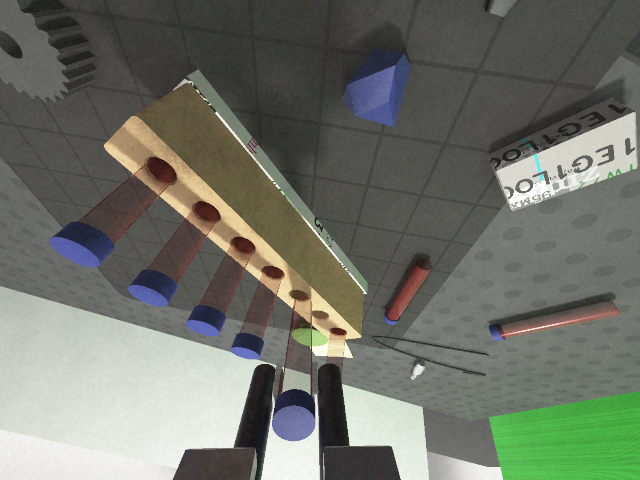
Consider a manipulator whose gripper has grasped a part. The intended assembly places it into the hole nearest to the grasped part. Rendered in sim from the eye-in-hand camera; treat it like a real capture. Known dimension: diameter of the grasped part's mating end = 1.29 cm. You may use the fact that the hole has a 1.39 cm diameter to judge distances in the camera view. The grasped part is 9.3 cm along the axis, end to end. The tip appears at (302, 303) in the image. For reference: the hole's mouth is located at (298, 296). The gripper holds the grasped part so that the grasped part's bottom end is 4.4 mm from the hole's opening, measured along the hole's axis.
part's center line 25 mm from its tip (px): (301, 322)
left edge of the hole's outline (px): (288, 293)
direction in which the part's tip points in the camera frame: [-0.03, -0.23, 0.97]
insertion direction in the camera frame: [0.16, -0.71, 0.68]
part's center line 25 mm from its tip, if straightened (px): (294, 338)
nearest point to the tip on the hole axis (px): (296, 301)
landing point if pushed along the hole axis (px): (304, 298)
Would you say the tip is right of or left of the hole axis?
right
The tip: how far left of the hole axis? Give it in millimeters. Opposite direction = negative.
-4.4
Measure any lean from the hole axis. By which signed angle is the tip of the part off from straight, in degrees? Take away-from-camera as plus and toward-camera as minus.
+35°
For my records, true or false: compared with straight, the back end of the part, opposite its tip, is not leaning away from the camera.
True
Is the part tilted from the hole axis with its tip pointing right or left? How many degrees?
4 degrees left
